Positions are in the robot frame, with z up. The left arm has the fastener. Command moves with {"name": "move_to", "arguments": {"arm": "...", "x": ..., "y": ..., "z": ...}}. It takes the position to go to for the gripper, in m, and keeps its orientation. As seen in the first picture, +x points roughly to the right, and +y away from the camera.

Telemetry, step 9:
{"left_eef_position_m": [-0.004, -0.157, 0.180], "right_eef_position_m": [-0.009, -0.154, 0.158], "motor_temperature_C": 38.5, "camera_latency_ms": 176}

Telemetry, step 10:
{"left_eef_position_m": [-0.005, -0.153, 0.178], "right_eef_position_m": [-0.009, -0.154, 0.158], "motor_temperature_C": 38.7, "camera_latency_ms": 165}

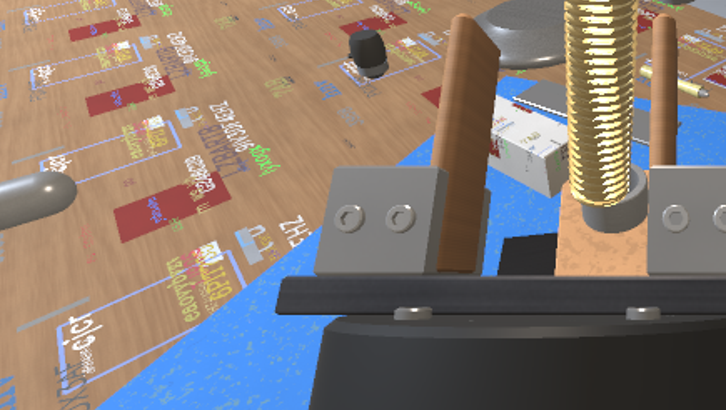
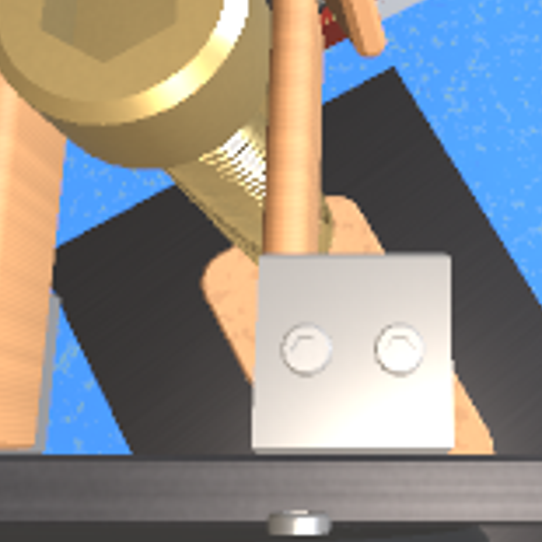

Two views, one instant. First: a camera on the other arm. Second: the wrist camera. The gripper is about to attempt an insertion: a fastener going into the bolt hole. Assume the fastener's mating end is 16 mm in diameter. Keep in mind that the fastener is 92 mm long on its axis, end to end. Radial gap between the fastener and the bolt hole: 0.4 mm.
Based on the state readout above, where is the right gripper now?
[-0.009, -0.154, 0.158]
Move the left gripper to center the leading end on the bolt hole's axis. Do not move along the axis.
{"name": "move_to", "arguments": {"arm": "left", "x": -0.002, "y": -0.122, "z": 0.178}}
